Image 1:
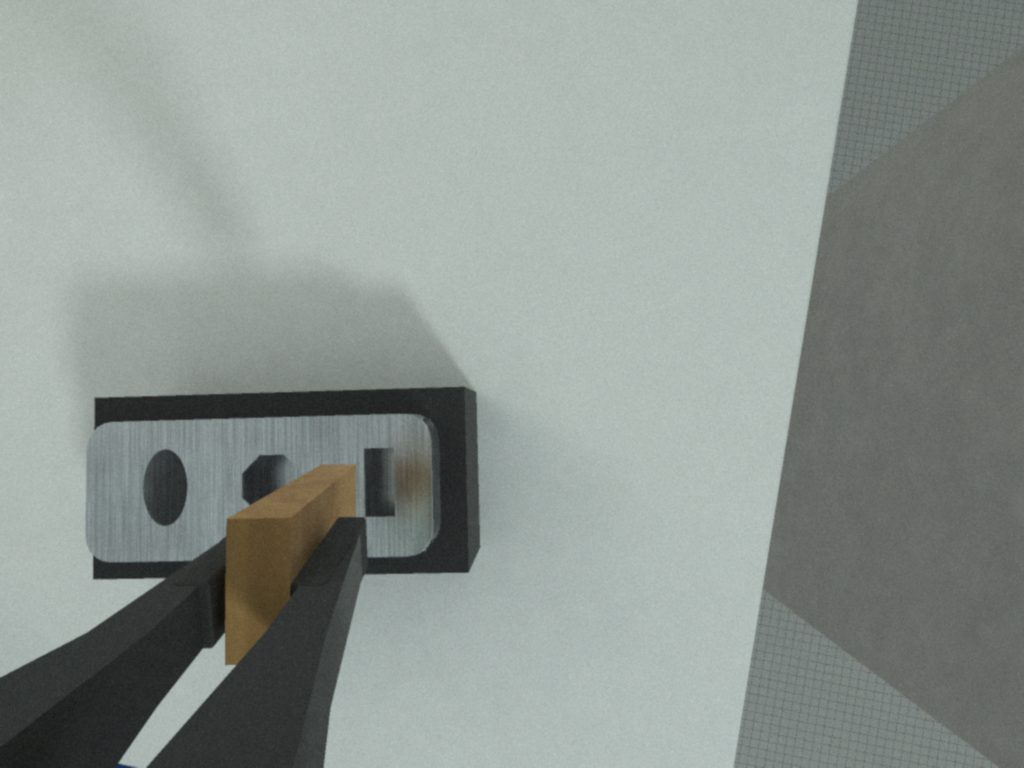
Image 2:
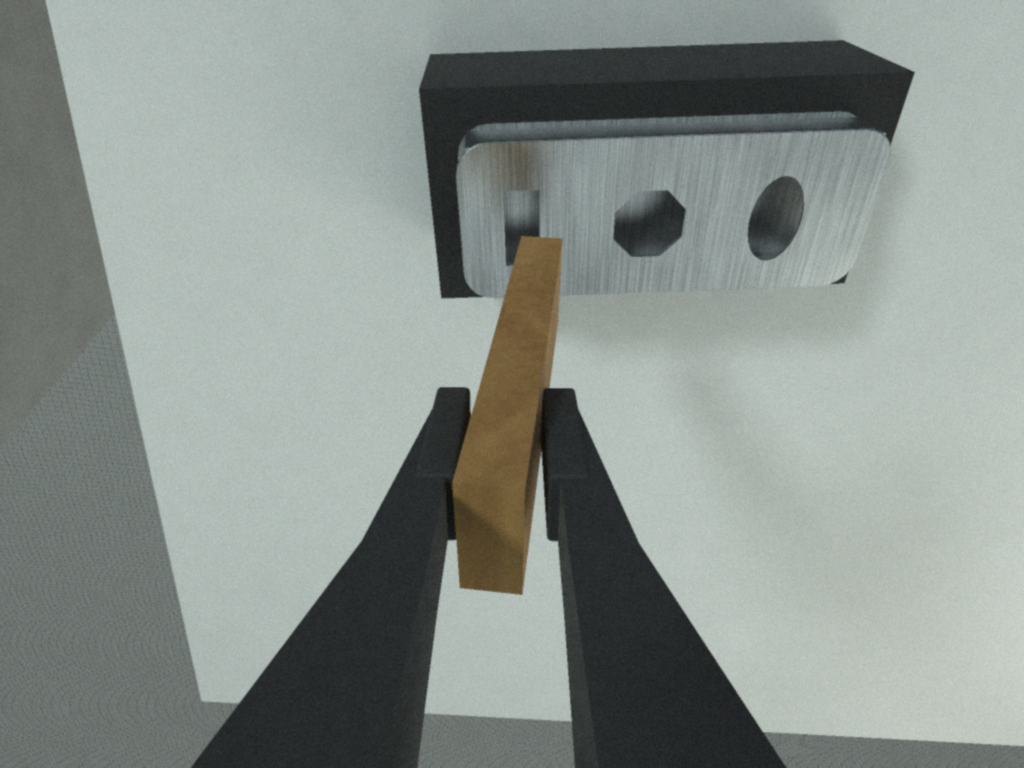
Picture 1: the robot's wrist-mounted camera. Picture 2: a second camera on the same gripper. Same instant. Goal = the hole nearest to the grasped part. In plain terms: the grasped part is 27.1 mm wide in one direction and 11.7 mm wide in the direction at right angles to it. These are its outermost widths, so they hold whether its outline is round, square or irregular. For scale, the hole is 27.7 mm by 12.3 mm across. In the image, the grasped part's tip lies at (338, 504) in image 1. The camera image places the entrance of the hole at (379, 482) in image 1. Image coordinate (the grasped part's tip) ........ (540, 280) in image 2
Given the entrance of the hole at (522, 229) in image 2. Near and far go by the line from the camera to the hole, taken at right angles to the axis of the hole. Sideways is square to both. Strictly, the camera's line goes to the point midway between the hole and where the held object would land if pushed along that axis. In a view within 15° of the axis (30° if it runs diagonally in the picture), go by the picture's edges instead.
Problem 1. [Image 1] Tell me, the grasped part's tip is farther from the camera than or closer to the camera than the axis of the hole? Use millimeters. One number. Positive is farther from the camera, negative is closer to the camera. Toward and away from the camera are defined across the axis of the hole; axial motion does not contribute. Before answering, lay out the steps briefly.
Image 1: leading end at (338, 504), hole at (379, 482)
Image 2: leading end at (540, 280), hole at (522, 229)
Let g be the gap along the axis, d the offset away from image 1's camera, and s the offset downward in image 1
s ≈ 1.8 mm
In image 1 it looks 15.2 mm out along the axis: 0.26 g + 0.97 d - 0.01 s = 15.2
In image 2 it looks 15.2 mm out along the axis: 0.42 g - 0.25 d - 0.87 s = 15.2
Solving: g = 42.5 mm, d = 4.3 mm
So: 4.3
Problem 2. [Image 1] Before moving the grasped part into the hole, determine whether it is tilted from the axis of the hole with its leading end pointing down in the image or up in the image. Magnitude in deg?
Up, 5°
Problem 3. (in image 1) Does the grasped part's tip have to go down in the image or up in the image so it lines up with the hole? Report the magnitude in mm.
Up, 1.8 mm
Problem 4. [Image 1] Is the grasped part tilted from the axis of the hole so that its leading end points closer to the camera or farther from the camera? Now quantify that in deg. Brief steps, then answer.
If it were straight, the grasped part would be seen about 19° from end-on
It's seen about 12° from end-on
Its tail end leans 19 - 12 = 7° closer to the camera, so its leading end points farther from the camera
So: Farther, 7°
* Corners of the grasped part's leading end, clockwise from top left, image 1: (320, 464), (356, 464), (355, 544), (320, 545)
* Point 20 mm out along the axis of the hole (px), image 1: (366, 487)
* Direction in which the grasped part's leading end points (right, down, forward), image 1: [-0.12, 0.02, 0.99]
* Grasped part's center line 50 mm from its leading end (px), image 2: (521, 379)
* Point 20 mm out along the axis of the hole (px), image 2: (525, 255)
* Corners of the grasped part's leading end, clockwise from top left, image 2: (521, 236), (562, 238), (558, 322), (520, 319)
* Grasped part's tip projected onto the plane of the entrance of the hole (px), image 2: (532, 220)
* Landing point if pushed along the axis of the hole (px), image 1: (370, 490)
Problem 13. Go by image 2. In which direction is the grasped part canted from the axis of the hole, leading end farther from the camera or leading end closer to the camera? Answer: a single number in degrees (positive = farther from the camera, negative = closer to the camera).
3
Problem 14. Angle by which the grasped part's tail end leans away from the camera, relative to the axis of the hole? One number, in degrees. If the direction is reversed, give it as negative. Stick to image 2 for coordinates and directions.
-3
